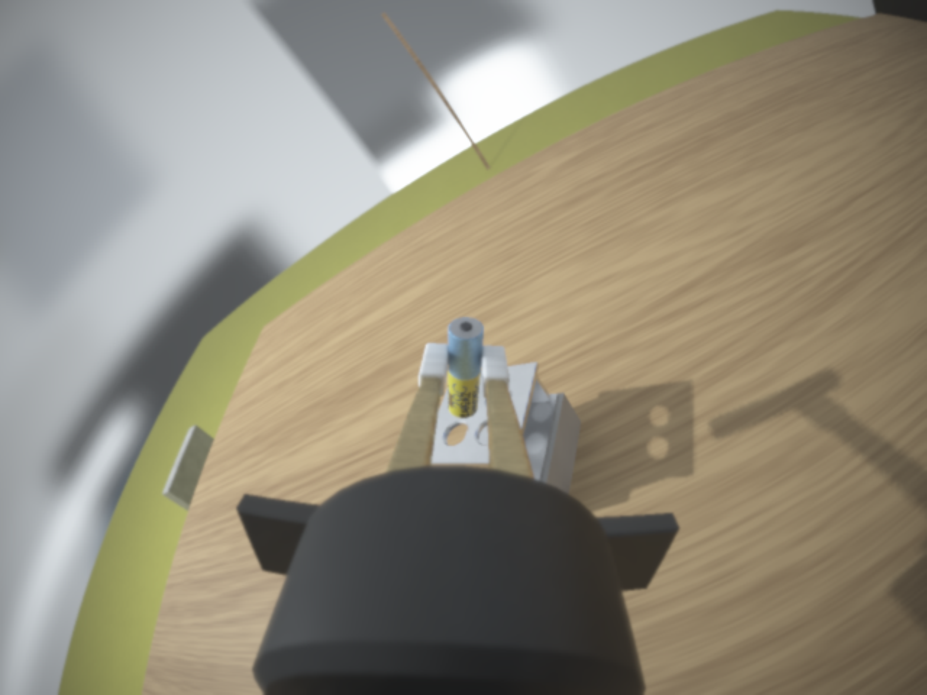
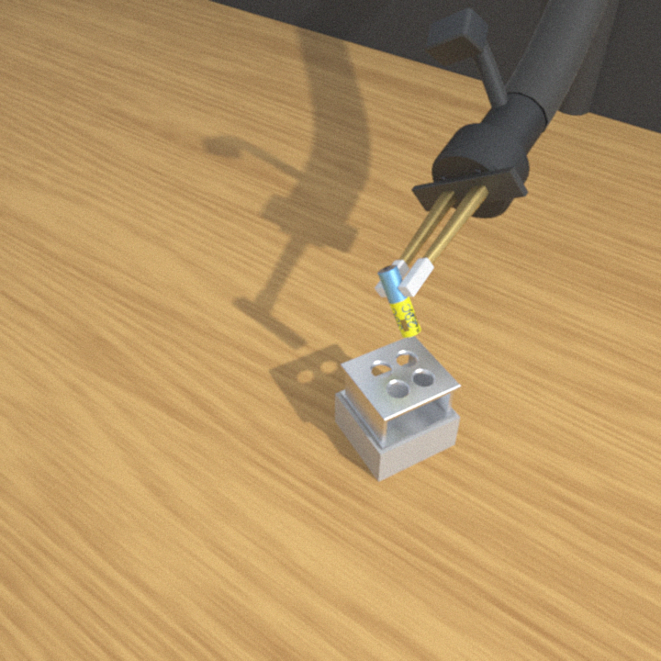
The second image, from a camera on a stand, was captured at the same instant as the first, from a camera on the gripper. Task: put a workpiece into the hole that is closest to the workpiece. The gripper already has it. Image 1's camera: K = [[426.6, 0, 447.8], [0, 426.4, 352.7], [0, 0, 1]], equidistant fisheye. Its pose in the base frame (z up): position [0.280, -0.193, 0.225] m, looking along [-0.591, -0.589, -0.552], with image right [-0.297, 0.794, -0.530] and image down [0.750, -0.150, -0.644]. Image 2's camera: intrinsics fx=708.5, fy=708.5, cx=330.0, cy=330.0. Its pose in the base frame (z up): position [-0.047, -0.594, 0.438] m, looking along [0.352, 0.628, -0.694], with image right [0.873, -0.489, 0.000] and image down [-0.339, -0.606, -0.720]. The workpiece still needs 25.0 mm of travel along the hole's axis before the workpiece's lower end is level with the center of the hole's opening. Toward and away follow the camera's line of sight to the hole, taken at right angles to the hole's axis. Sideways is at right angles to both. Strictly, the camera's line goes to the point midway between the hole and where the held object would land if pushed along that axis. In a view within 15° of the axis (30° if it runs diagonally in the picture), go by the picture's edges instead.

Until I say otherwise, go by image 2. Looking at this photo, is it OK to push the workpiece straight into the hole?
Not yet. Swing the workpiece's upper end 25.0 deg to the right and 21.0 deg nearer to the camera, pivoting on its lower end. Move the workpiece 1.5 mm to the left and 1.1 mm nearer to the camera. Then guide it straight in.
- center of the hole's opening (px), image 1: (488, 431)
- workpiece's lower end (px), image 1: (463, 407)
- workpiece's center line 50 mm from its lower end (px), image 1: (466, 327)
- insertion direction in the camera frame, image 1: [0.53, 0.64, 0.55]
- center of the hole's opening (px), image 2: (406, 358)
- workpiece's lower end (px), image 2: (411, 333)
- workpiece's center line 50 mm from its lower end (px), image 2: (387, 268)
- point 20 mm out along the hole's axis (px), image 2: (408, 339)
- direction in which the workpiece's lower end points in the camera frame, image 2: [0.37, 0.88, 0.31]
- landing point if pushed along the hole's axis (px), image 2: (408, 357)
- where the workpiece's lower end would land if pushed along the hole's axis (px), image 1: (487, 434)
